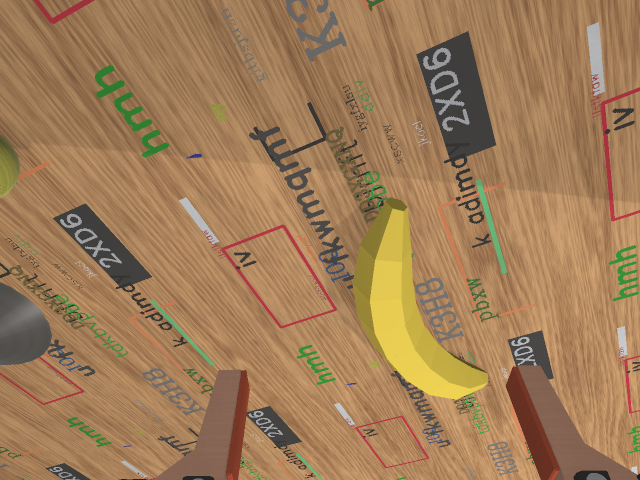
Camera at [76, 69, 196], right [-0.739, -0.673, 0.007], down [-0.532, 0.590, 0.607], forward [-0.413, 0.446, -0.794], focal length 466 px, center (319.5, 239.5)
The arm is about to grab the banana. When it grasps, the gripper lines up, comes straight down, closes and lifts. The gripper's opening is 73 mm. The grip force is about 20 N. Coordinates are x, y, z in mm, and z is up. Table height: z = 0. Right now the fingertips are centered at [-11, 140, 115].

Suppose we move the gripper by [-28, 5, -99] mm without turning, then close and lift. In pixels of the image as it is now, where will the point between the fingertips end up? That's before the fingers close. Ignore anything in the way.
[388, 232]

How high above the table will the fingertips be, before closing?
16 mm

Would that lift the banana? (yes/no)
no
